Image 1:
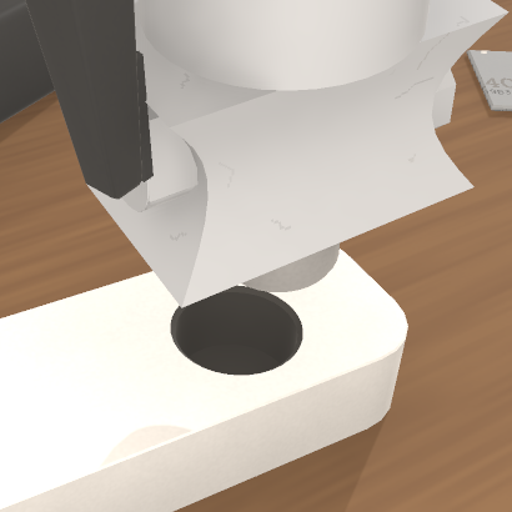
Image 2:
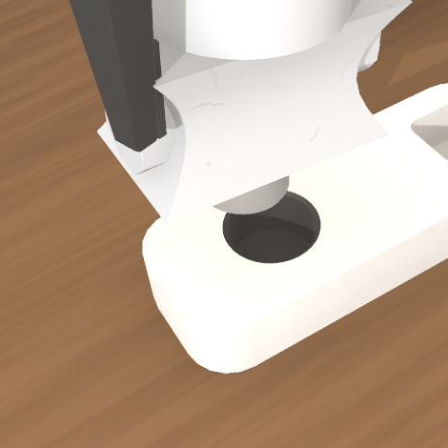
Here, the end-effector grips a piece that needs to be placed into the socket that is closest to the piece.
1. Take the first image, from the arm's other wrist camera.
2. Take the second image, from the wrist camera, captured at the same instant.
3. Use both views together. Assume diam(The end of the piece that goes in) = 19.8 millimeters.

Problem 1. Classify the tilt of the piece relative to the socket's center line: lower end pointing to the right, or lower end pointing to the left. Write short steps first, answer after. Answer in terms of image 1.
Lower end at (277, 251)
30 mm back along its center line: (281, 92)
If it were straight, that would be at (295, 84)
The difference has a component of 13.3 px to the left
At about 7.11 px/mm, that's 13.3 / 7.11 = 1.9 mm
Its tail end leans asin(1.9 / 30) = 4° that way, so its lower end points to the right
Final answer: right

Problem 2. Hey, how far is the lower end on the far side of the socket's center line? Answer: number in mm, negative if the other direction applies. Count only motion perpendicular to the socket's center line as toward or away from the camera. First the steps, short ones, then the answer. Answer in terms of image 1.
Image 1: lower end at (277, 251), socket at (236, 328)
Image 2: lower end at (242, 183), socket at (271, 224)
Let g be the gap along the axis, d the offset away from image 1's camera, and s the offset to the right in image 1
s ≈ 5.5 mm
In image 1 it looks 12.8 mm out along the axis: 0.74 g + 0.67 d - 0.01 s = 12.8
In image 2 it looks 9.1 mm out along the axis: 0.66 g - 0.75 d + 0.06 s = 9.1
Solving: g = 15.6 mm, d = 2.0 mm
Final answer: 2.0

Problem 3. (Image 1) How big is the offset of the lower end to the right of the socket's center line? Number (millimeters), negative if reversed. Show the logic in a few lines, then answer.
Lower end at (277, 251), socket at (236, 328)
Gap along the axis ≈ 15.6 mm
Pushed straight in, it lands at (269, 323)
Its miss has a component of 32.2 px to the right
Scale that way ≈ 5.88 px/mm
Offset = 32.2 / 5.88 = 5.5 mm
Final answer: 5.5

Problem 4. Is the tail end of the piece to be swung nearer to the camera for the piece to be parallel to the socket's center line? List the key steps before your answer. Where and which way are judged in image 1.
Lower end at (277, 251)
30 mm back along its center line: (281, 92)
If it were straight, that would be at (295, 84)
The difference has a component of 8.3 px nearer to the camera
At about 3.48 px/mm, that's 8.3 / 3.48 = 2.4 mm
Its tail end leans asin(2.4 / 30) = 5° that way, so its lower end points further from the camera
Final answer: no

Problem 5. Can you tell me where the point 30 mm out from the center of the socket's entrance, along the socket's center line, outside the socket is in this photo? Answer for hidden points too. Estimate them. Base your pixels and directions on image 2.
(265, 126)

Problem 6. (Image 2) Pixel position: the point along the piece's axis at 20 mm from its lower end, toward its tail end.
(242, 106)

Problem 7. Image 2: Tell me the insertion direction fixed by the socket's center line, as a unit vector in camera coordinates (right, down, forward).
[0.08, 0.65, 0.75]

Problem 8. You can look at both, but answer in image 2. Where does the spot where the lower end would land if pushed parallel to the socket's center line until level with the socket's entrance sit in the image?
(247, 231)

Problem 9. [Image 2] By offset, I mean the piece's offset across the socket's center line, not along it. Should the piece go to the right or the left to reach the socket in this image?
The right
